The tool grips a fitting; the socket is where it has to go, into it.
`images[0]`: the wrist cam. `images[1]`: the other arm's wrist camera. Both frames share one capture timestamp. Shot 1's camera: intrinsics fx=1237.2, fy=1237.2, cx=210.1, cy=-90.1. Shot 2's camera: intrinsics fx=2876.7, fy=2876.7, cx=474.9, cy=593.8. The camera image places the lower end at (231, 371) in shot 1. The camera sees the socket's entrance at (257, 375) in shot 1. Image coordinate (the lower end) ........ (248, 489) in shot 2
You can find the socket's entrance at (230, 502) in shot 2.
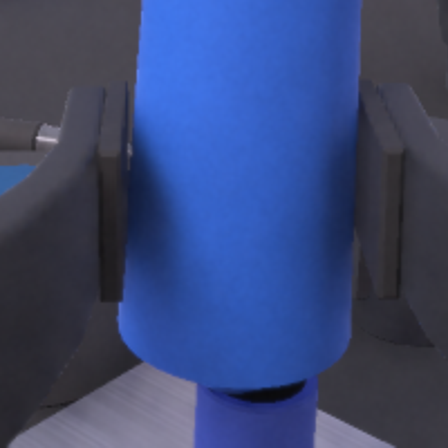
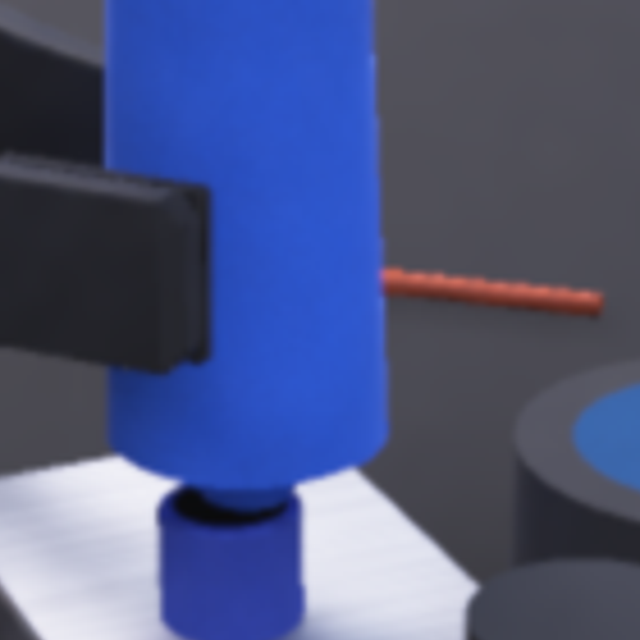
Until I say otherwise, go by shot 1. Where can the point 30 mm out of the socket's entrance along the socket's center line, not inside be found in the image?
(272, 136)
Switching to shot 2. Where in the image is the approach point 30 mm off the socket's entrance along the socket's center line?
(223, 209)
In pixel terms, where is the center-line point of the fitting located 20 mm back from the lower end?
(245, 299)
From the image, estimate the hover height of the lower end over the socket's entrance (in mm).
0.2
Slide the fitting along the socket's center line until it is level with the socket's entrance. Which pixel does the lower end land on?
(249, 491)
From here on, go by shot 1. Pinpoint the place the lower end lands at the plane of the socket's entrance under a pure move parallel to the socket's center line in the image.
(231, 372)
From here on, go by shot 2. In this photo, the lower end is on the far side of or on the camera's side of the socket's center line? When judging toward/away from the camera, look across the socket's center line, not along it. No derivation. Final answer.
far side
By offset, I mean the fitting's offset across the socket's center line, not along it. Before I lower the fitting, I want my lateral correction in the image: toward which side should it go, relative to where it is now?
The left.
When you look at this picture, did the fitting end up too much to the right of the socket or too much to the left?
right
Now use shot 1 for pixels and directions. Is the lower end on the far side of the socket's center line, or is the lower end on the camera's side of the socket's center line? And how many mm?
0.2 mm to the far side
